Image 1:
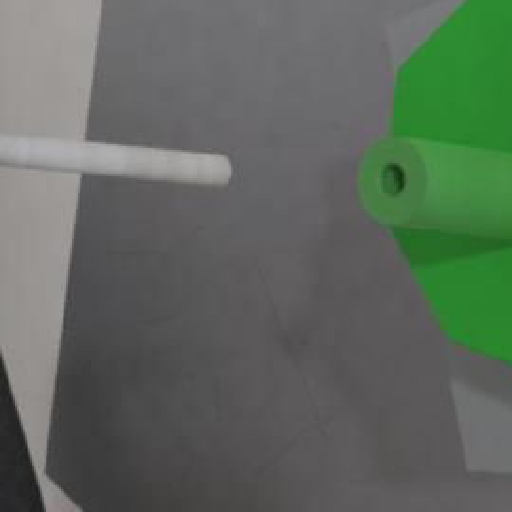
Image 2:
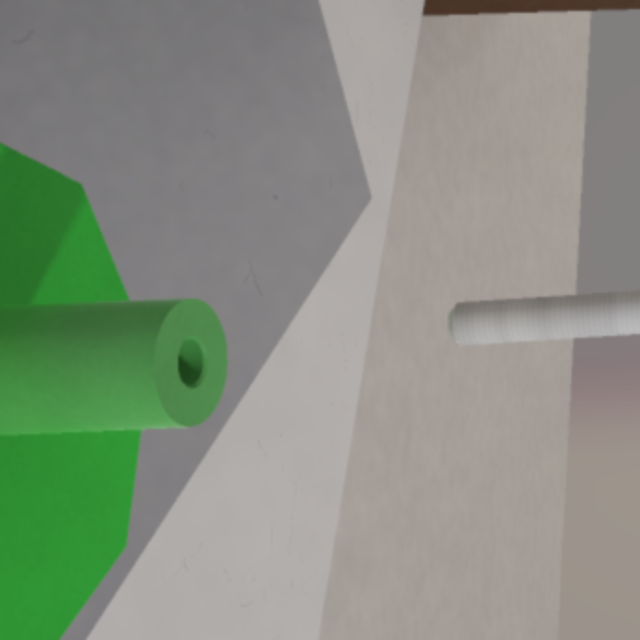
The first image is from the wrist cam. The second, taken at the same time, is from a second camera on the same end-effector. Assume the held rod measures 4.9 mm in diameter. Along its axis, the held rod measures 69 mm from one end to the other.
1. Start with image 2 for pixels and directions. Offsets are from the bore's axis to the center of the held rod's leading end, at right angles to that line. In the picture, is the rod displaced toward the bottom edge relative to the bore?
No

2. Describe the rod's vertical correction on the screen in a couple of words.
Move it down
